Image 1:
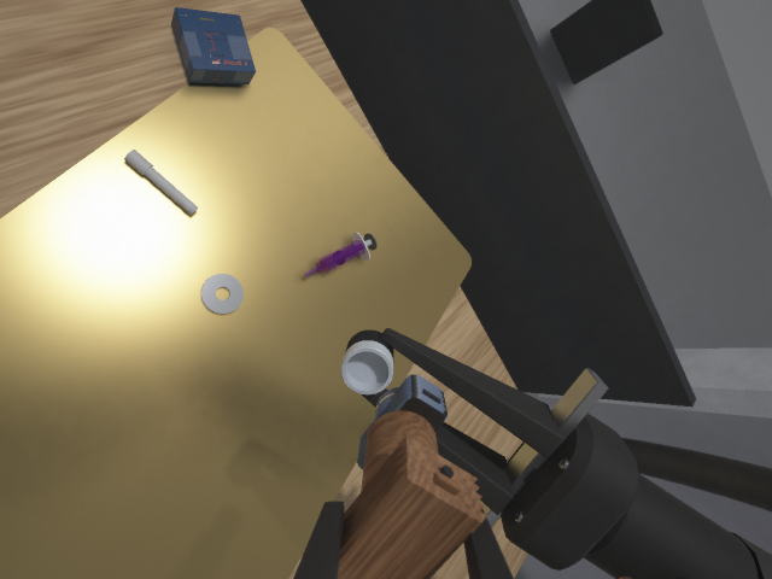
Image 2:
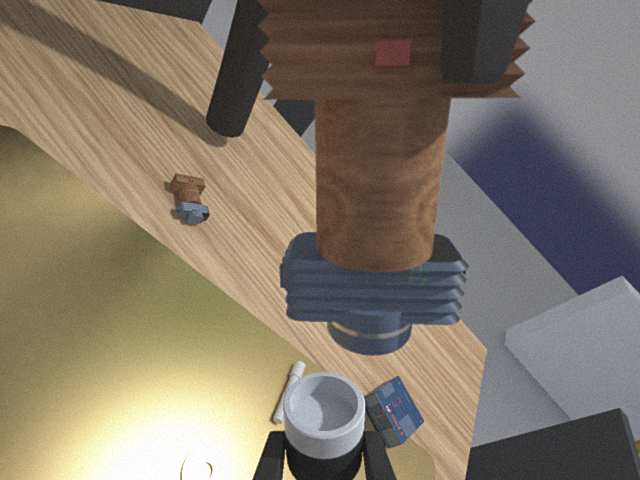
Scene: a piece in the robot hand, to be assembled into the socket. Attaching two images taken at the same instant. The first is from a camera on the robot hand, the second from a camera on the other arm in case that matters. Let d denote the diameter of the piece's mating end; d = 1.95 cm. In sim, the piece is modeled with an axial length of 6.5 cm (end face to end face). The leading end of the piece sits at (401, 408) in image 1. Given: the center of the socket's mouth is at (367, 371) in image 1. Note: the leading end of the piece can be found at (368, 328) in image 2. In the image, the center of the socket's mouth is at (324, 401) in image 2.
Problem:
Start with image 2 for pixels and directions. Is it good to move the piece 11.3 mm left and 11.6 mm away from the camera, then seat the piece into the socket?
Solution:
Yes. It's already straight, so go ahead.
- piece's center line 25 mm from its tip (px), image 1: (401, 448)
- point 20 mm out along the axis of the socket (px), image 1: (363, 392)
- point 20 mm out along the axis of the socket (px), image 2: (323, 348)
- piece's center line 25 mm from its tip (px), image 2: (373, 229)
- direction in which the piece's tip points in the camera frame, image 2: [0.01, 0.92, 0.39]
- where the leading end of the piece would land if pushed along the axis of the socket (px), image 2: (362, 437)
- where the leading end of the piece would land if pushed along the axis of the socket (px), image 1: (400, 367)
